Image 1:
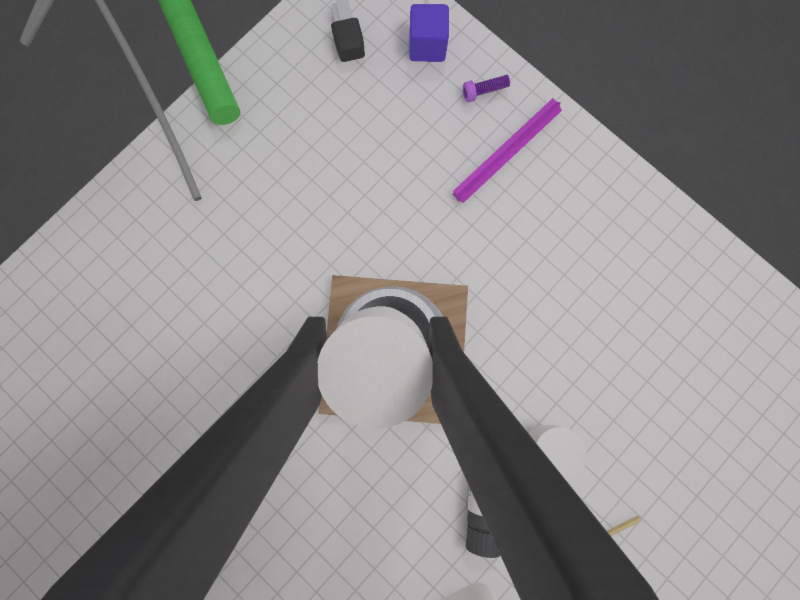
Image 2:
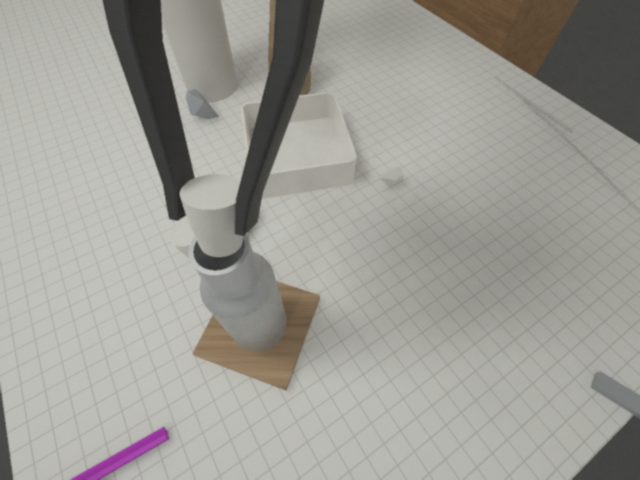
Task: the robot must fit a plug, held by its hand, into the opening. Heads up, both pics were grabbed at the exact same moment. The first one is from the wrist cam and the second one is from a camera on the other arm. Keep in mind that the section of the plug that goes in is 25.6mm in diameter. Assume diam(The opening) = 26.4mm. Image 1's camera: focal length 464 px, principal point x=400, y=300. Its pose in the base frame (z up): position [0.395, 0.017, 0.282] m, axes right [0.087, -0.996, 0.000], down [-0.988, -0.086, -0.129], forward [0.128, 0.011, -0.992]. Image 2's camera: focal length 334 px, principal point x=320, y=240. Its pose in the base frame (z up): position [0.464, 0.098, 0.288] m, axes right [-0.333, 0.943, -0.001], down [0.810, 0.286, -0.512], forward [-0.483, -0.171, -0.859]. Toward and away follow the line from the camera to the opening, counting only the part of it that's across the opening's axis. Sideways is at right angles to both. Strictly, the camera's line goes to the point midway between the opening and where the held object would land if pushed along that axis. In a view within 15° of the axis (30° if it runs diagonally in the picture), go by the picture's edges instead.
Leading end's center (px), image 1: x=381, y=339
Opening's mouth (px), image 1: x=389, y=338
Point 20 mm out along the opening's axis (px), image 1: x=388, y=334
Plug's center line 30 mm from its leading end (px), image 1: x=375, y=372
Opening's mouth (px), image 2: x=219, y=247
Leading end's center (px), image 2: x=221, y=242
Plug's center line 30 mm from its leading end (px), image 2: x=213, y=192
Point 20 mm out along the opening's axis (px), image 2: x=207, y=226
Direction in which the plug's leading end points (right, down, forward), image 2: [-0.08, 0.73, 0.68]
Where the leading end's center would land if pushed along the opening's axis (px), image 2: x=224, y=247
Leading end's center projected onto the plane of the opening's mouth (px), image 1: x=382, y=340
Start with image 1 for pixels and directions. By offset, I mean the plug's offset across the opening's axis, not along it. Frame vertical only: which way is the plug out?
Toward the bottom
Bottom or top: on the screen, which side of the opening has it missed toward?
bottom
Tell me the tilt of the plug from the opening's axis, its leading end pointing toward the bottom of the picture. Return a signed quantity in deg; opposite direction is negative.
-17
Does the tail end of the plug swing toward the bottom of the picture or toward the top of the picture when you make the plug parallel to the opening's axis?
Up
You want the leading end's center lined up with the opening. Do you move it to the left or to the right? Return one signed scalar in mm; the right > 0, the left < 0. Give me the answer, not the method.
2.4
